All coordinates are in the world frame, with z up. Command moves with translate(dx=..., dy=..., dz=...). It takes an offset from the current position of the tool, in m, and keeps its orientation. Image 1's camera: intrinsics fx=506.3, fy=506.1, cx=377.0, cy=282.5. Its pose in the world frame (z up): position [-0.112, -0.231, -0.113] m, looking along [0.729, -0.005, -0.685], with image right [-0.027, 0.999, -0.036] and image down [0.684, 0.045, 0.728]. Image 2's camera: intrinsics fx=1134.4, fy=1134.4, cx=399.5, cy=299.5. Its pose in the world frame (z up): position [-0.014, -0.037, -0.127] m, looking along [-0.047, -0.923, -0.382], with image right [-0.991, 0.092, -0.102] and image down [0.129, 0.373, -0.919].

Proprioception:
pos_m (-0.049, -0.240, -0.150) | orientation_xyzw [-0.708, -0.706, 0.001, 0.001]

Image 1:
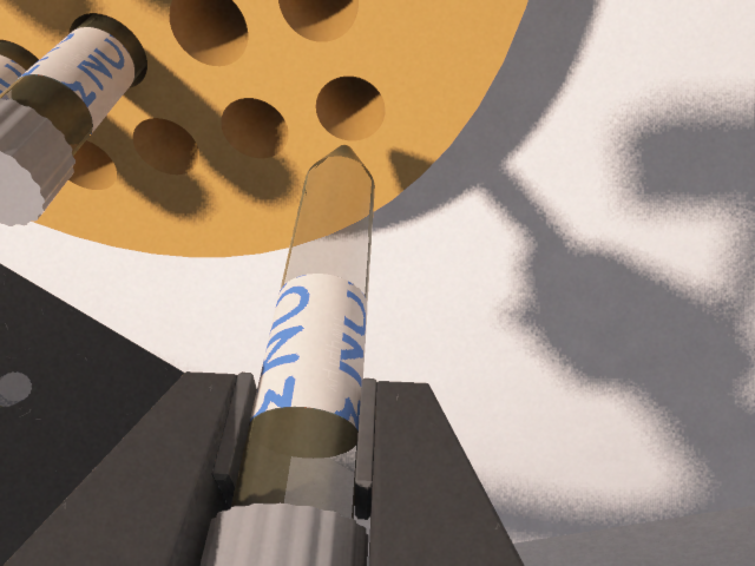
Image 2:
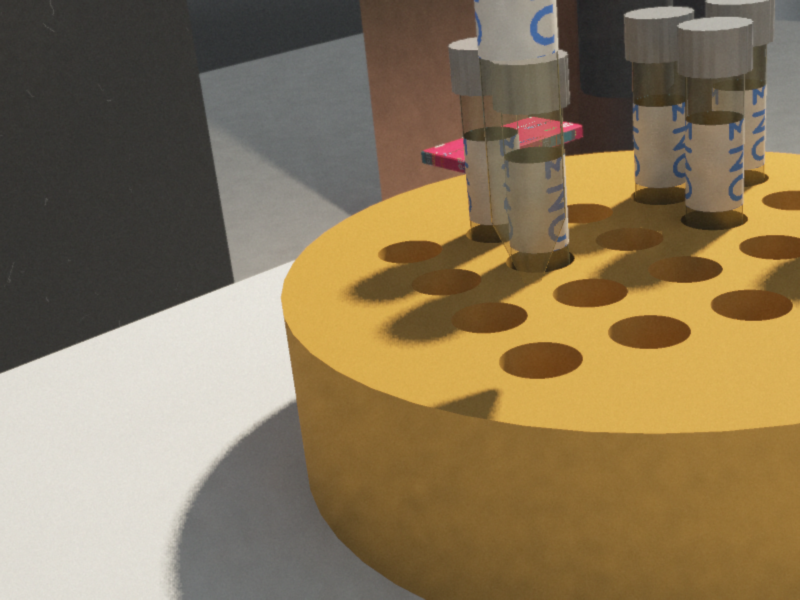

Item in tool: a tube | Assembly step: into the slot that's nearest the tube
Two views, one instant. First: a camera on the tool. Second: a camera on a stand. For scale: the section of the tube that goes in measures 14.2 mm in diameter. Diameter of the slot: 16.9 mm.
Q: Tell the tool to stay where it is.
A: translate(dx=0.000, dy=0.000, dz=0.000)
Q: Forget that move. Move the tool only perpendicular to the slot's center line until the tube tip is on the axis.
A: translate(dx=-0.001, dy=0.000, dz=0.000)
